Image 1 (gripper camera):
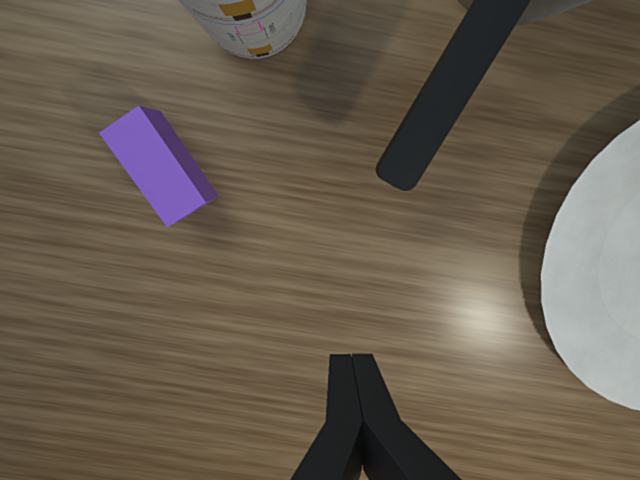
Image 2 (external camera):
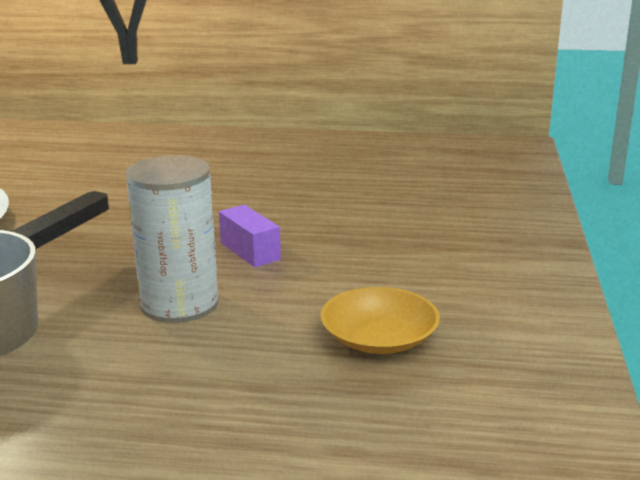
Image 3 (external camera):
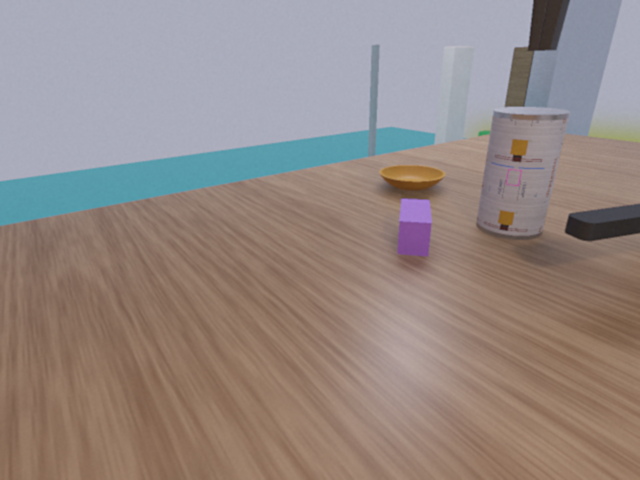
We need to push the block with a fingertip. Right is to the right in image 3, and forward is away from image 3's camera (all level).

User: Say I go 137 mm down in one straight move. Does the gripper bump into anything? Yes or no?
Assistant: No
